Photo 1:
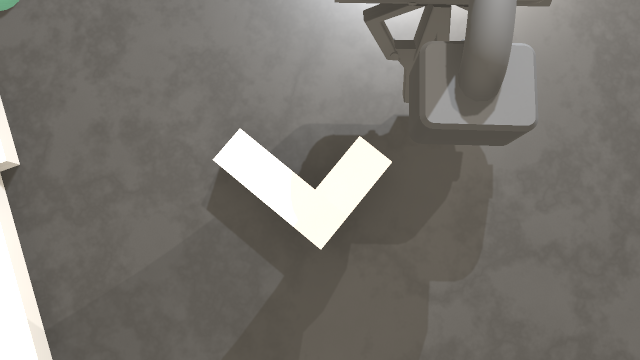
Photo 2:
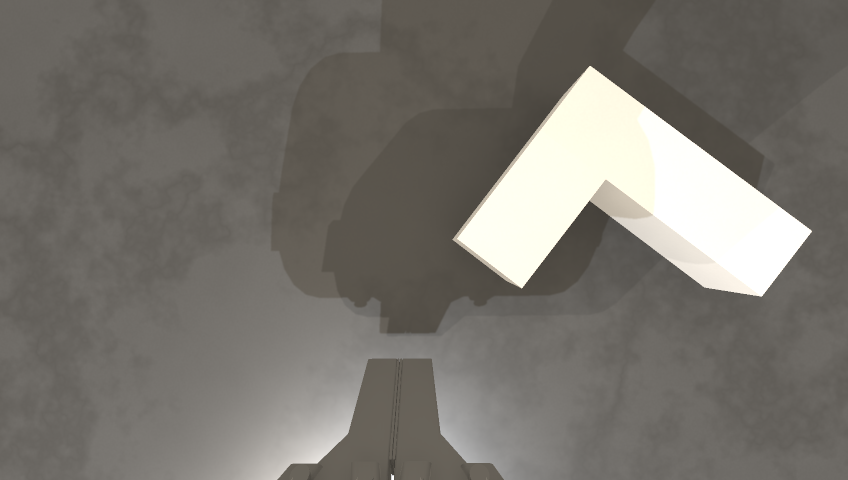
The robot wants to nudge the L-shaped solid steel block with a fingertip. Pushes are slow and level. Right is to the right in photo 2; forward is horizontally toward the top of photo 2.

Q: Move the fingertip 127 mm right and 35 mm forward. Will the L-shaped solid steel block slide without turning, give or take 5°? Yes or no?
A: No

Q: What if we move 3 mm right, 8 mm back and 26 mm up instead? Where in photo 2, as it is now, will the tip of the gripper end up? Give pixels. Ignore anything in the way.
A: [405, 437]

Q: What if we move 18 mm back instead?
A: [400, 423]

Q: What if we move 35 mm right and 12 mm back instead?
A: [506, 403]
